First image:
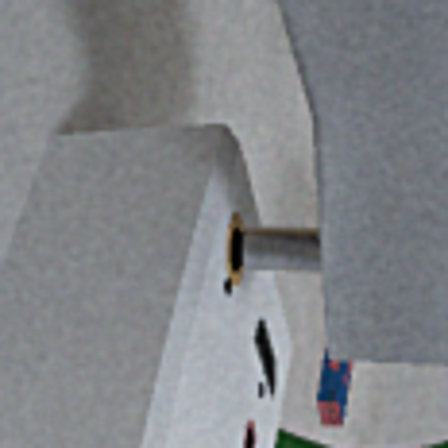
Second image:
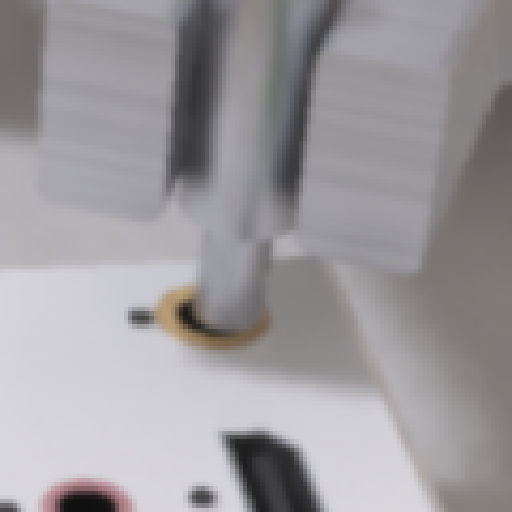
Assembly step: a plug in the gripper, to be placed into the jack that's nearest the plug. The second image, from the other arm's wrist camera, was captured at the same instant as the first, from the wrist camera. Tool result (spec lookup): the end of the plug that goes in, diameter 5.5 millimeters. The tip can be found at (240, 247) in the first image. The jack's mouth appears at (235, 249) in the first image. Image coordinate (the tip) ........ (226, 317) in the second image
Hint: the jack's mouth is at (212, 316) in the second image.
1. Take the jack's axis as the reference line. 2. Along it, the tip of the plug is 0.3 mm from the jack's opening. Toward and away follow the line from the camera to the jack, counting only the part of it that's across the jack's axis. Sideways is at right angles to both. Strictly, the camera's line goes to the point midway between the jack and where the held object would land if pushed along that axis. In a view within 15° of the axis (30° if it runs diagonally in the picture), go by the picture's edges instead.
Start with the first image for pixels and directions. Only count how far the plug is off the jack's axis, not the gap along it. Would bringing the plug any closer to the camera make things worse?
No
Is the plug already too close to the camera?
No
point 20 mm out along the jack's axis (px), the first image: (409, 252)
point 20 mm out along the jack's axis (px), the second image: (235, 91)
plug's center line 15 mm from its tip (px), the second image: (248, 158)
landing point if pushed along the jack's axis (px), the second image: (226, 320)
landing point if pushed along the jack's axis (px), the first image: (238, 247)
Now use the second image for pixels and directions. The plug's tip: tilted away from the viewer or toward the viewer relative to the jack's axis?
away
